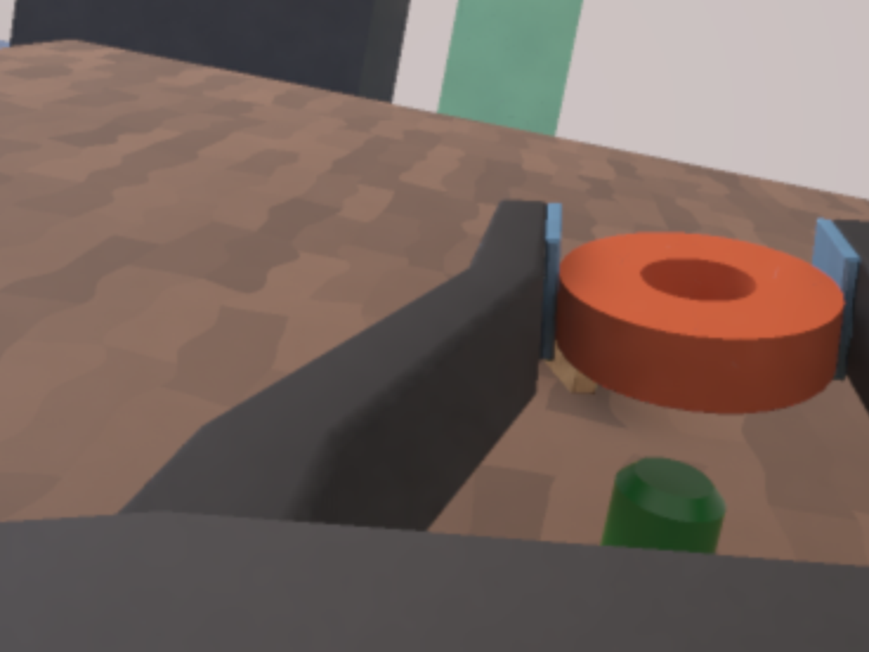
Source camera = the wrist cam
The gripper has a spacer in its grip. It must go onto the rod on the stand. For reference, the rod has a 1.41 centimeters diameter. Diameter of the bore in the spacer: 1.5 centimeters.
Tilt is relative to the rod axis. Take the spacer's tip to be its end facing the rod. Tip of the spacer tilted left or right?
Right
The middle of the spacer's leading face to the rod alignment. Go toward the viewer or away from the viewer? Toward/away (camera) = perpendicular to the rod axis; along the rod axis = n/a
toward
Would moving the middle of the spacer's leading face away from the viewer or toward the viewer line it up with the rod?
toward
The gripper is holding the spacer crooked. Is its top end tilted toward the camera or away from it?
toward
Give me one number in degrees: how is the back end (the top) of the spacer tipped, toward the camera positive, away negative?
+7°
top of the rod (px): x=673, y=476
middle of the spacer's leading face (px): x=692, y=346
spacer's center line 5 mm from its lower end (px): x=695, y=311
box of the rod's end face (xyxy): [634, 456, 713, 498]
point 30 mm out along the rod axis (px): x=726, y=247
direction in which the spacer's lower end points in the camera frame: [-0.04, 0.97, 0.23]
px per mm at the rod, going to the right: 8.2
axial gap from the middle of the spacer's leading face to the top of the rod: 13.9 mm
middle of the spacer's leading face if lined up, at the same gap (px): x=697, y=372
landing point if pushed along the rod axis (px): x=669, y=443
